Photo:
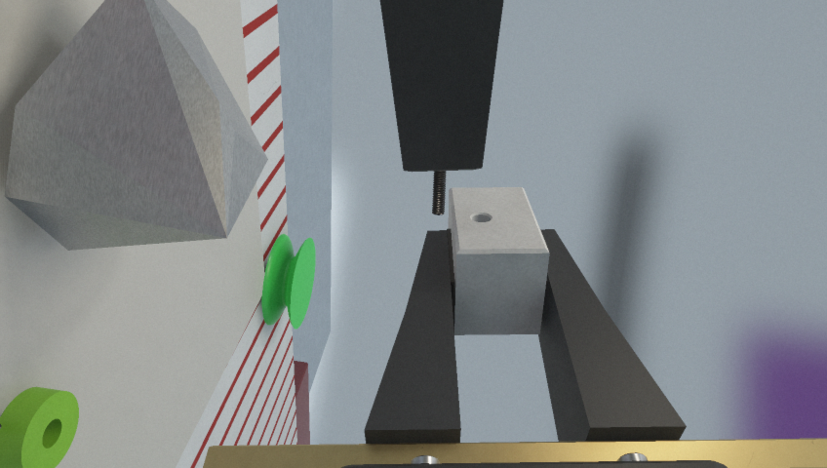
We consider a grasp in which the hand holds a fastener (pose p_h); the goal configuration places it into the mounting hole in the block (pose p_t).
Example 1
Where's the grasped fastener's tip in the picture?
(438, 213)
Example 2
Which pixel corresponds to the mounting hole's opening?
(481, 217)
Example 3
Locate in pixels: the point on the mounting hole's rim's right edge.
(490, 217)
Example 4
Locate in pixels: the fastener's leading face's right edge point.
(444, 213)
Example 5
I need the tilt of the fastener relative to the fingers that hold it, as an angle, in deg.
12.8°
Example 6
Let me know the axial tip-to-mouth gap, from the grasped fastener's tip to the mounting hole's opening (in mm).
1.3 mm
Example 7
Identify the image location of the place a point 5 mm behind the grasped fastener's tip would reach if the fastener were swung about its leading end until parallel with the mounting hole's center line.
(438, 193)
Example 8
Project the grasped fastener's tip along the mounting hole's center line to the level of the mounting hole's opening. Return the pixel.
(438, 218)
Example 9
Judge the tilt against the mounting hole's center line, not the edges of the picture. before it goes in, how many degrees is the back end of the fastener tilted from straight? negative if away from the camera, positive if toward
-7.3°
